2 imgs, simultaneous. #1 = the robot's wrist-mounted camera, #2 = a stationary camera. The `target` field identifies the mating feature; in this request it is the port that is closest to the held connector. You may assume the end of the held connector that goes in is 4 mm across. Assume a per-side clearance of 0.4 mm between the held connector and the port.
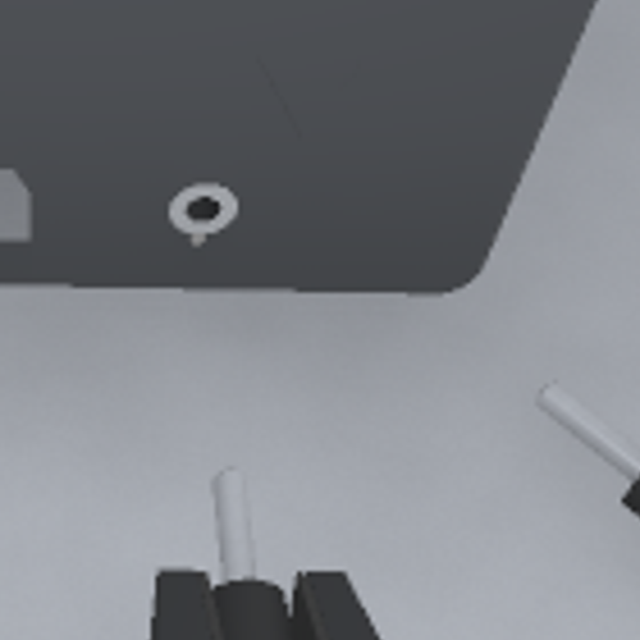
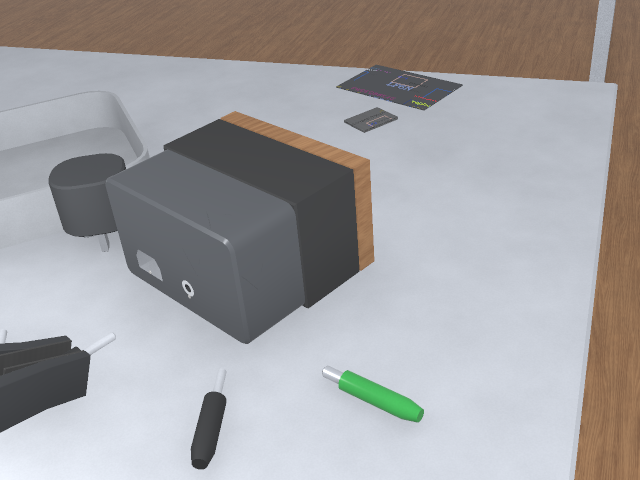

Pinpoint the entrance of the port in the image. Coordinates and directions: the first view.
[203, 209]
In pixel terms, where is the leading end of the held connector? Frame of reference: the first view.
[228, 475]
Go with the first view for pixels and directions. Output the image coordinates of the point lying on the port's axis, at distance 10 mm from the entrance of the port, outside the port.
[209, 264]
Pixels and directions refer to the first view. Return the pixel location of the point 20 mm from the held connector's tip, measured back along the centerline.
[243, 617]
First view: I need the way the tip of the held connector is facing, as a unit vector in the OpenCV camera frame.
[-0.02, -0.85, 0.53]
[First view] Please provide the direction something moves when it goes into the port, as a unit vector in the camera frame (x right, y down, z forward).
[-0.02, -0.85, 0.53]
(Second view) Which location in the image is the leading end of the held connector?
[114, 335]
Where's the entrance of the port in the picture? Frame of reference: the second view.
[188, 288]
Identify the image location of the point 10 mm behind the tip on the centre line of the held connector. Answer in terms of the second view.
[96, 346]
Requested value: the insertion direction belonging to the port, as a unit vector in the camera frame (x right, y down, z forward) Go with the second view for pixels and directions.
[0.69, -0.45, 0.57]
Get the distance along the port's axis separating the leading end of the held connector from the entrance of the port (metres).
0.044 m
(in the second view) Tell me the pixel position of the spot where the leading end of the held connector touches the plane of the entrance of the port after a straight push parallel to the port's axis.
[187, 289]
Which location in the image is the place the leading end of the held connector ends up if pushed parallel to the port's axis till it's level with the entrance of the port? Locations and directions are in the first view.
[199, 214]
